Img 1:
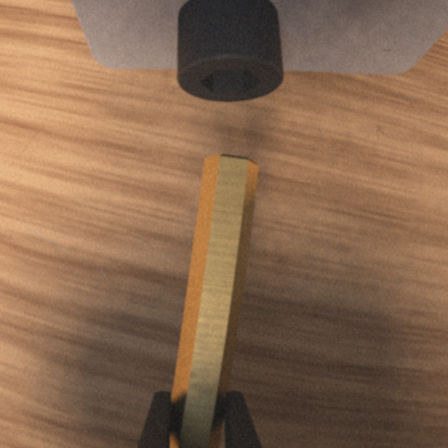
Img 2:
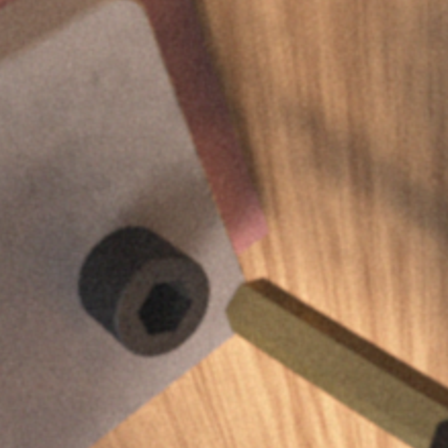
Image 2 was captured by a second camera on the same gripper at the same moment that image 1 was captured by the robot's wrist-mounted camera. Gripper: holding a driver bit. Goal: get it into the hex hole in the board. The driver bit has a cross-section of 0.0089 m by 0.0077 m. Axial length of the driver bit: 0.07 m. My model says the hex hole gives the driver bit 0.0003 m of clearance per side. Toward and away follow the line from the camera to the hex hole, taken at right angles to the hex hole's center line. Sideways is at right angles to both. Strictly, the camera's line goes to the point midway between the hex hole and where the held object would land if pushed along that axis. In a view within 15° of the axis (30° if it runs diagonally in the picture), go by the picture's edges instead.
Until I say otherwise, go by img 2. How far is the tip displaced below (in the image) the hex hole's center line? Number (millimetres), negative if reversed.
-7
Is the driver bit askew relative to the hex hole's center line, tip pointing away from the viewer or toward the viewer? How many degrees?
9° toward
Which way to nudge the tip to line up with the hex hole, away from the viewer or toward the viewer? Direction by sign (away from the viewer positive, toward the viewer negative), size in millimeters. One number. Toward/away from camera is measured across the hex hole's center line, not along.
-2
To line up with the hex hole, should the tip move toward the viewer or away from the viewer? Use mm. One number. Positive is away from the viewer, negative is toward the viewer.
-2
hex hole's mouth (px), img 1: [230, 82]
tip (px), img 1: [232, 159]
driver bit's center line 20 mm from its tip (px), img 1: [216, 282]
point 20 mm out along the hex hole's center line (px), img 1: [233, 212]
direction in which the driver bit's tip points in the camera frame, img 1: [0.13, -0.97, 0.18]
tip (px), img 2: [245, 302]
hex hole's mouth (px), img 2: [165, 307]
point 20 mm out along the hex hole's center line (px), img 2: [247, 371]
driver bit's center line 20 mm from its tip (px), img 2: [352, 370]
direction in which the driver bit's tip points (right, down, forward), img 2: [-0.78, -0.38, 0.50]
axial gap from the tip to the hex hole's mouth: 10 mm
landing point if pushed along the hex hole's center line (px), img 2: [204, 274]
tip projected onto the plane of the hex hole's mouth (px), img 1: [230, 101]
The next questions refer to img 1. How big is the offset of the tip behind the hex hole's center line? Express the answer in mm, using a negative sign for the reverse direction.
+8
